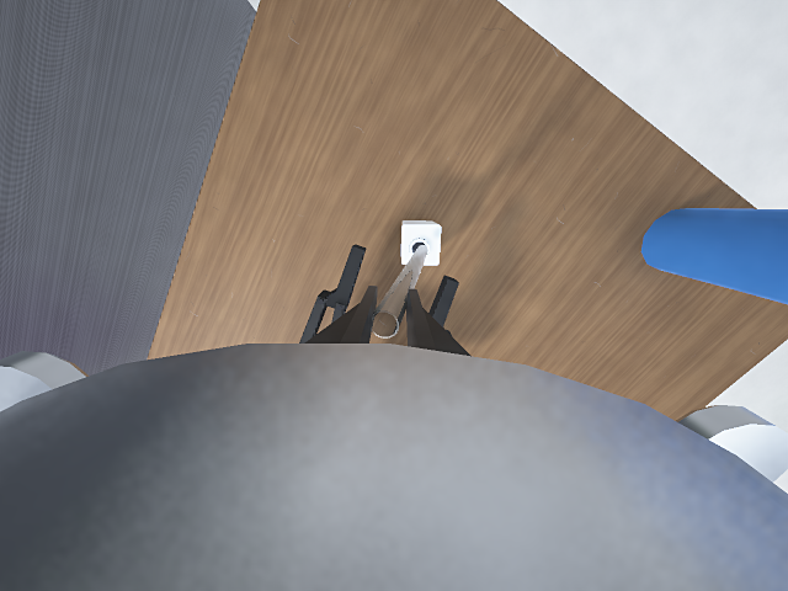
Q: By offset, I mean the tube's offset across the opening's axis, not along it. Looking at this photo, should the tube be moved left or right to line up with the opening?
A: It should be moved left.
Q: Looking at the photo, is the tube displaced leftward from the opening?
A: No
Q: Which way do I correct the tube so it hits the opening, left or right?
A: left
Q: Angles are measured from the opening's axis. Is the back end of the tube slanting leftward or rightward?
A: It slants leftward.
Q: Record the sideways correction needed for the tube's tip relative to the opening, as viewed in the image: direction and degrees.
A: Left, 9°
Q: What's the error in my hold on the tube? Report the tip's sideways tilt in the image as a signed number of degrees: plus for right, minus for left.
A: 9°
